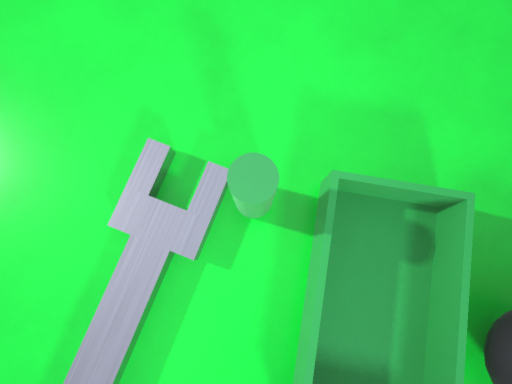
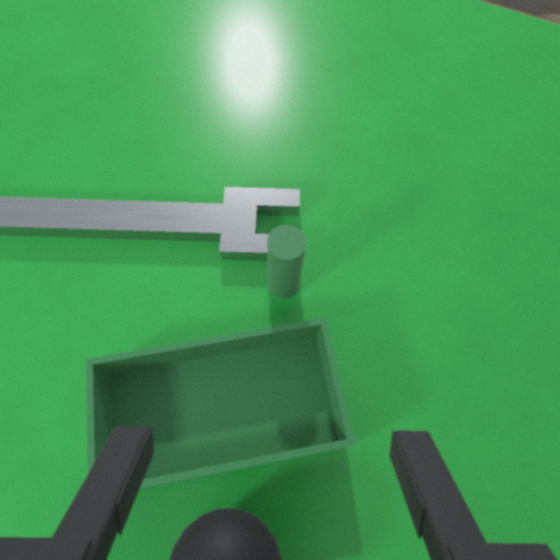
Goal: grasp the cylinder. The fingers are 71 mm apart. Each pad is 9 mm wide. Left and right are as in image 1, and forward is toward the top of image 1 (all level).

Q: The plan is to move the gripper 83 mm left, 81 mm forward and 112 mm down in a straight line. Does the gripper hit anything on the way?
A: Yes
